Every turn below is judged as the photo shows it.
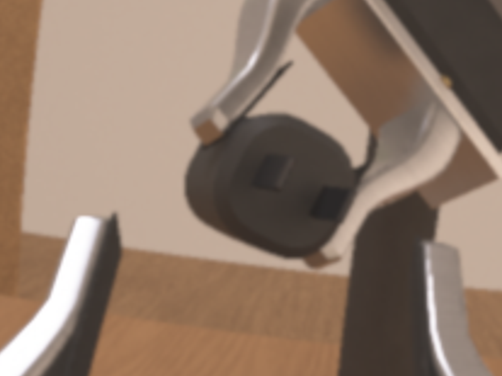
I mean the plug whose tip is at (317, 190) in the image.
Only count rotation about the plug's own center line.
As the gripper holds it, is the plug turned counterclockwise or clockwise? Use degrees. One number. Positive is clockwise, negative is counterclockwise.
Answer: -22
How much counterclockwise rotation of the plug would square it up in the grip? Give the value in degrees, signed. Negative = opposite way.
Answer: -22
